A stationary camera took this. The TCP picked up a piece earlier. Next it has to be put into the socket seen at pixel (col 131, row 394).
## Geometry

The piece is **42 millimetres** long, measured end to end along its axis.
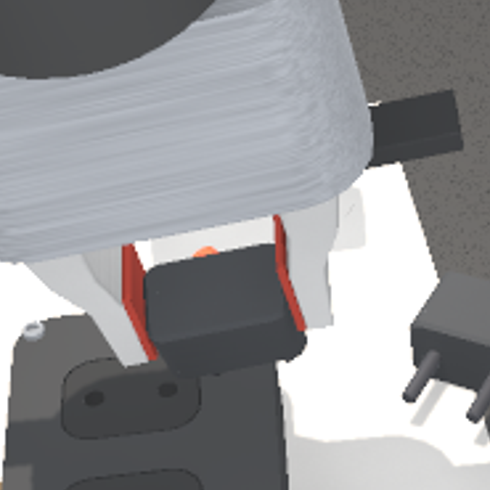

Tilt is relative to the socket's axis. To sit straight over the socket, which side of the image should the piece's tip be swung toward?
Left

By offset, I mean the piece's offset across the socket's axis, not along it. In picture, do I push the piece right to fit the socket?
No

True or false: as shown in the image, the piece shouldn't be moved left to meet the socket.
False

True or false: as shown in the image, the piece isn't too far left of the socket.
True

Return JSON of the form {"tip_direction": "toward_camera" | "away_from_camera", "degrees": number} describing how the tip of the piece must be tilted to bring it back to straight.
{"tip_direction": "toward_camera", "degrees": 19}

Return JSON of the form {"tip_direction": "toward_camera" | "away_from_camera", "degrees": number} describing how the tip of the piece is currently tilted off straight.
{"tip_direction": "away_from_camera", "degrees": 19}
